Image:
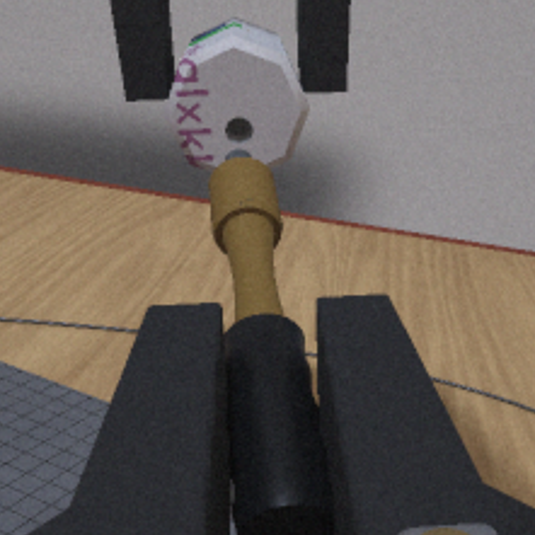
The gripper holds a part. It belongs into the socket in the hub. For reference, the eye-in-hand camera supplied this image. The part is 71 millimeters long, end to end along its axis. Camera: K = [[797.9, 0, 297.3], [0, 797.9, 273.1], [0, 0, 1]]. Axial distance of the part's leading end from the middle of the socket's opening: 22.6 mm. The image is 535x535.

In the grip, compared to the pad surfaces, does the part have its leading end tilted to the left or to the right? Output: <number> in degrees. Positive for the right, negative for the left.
-4
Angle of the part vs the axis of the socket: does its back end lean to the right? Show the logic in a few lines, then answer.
Leading end at [238, 160]
50 mm back along its center line: [267, 379]
If it were straight, that would be at [236, 275]
The difference has a component of 28.4 px to the right
At about 8.87 px/mm, that's 28.4 / 8.87 = 3.2 mm
Its back end leans asin(3.2 / 50) = 4° that way, so its leading end points to the left
=> Yes
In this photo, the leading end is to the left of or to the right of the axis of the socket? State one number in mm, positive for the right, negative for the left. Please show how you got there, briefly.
Leading end at [238, 160], socket at [239, 130]
Gap along the axis ≈ 22.6 mm
Pushed straight in, it lands at [238, 131]
Its miss has a component of 0.3 px to the left
Scale that way ≈ 5.22 px/mm
Offset = 0.3 / 5.22 = 0.1 mm
=> -0.1
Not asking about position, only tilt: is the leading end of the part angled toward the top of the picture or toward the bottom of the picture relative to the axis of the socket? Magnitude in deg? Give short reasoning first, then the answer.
Leading end at [238, 160]
50 mm back along its center line: [267, 379]
If it were straight, that would be at [236, 275]
The difference has a component of 113.5 px toward the bottom of the picture
At about 7.95 px/mm, that's 113.5 / 7.95 = 14.3 mm
Its back end leans asin(14.3 / 50) = 17° that way, so its leading end points toward the top of the picture
=> Up, 17 deg
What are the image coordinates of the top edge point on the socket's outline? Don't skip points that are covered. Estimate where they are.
[238, 117]
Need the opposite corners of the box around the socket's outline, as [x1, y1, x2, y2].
[225, 117, 252, 144]
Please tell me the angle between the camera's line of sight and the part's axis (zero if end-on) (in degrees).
31 deg
